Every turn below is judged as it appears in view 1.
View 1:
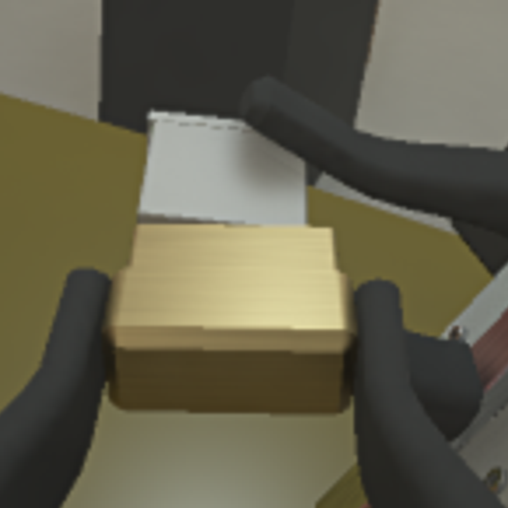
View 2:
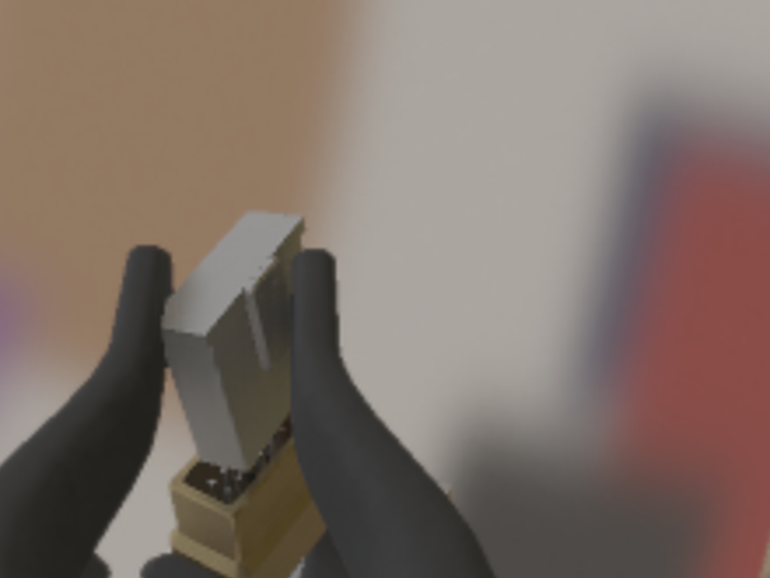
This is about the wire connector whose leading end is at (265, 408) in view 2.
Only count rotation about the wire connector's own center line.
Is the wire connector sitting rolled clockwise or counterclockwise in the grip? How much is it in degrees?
27 deg counterclockwise
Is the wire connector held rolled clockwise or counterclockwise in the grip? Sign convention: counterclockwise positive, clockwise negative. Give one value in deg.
+27
